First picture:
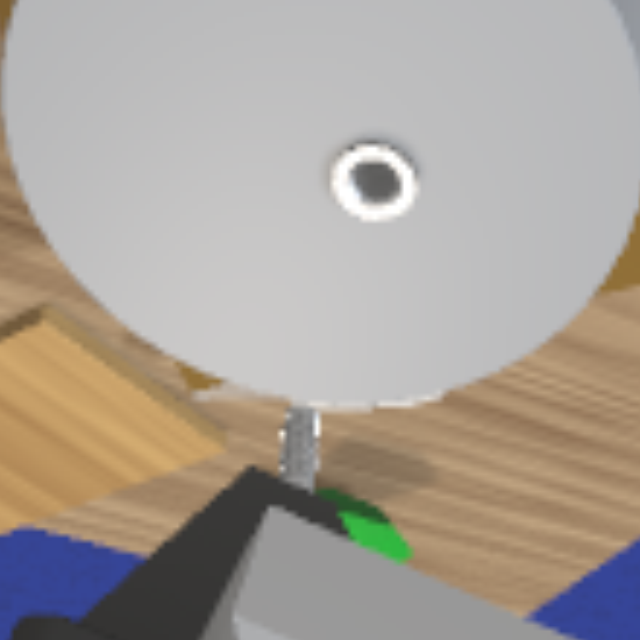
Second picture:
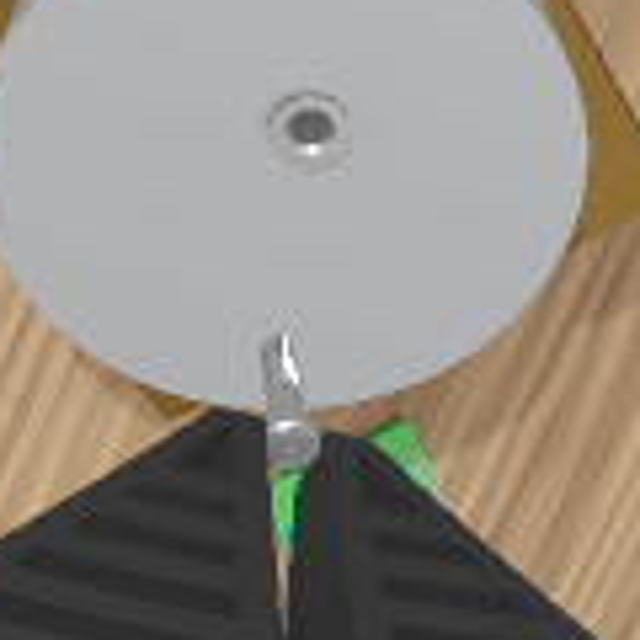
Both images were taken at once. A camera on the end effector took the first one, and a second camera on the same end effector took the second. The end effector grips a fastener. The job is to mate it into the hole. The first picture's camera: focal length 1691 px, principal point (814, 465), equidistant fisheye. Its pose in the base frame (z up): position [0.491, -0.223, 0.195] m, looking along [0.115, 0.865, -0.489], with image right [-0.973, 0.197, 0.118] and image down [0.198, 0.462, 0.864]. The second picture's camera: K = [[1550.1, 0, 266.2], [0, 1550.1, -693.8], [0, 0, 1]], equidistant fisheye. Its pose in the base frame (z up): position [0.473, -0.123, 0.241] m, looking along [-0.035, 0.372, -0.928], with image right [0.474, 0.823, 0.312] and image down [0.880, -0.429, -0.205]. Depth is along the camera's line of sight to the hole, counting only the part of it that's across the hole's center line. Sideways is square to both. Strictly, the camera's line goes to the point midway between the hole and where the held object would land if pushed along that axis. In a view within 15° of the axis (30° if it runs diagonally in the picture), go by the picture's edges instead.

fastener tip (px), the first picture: (302, 417)
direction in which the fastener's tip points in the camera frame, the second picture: [-0.04, 0.16, 0.99]
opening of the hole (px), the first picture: (374, 183)

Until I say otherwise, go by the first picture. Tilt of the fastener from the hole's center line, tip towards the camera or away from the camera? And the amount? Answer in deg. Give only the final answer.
towards, 1°

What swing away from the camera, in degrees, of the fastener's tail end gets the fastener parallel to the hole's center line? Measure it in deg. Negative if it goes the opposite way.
-1

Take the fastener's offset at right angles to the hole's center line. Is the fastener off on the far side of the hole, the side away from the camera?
No

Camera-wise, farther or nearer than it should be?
Nearer
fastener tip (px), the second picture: (279, 348)
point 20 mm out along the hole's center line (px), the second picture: (314, 224)
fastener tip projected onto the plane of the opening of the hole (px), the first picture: (387, 156)
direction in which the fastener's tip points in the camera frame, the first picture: [-0.15, -0.69, 0.71]
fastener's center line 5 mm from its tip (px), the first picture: (298, 459)

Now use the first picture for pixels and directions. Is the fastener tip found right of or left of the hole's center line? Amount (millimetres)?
0 mm
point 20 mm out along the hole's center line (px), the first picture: (337, 293)
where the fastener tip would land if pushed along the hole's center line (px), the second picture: (278, 123)
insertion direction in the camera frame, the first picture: [-0.04, -0.64, 0.77]
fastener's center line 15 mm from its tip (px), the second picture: (288, 438)
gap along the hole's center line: 42 mm
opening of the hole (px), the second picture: (310, 131)

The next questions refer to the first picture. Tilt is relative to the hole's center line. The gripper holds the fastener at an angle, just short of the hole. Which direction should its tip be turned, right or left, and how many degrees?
Right, 8 degrees

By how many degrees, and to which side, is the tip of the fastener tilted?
8° to the left

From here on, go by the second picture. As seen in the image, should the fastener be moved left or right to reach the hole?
Right

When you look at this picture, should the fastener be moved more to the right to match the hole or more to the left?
right
